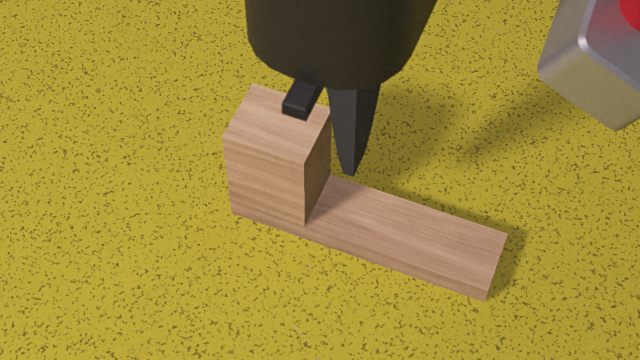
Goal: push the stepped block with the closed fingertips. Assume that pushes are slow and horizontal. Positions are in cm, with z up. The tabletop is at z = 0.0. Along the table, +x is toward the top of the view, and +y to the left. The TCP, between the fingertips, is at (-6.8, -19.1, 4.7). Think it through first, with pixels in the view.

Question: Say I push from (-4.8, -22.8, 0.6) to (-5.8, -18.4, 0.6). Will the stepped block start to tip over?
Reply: Center of mass: (316, 184)
Path: (428, 180) to (336, 199)
The push is 0.6 cm up, and the edge of the base is 1.8 cm past the center of mass.
Tipping takes table friction over about 3.0, and most tables have less.
Answer: No.
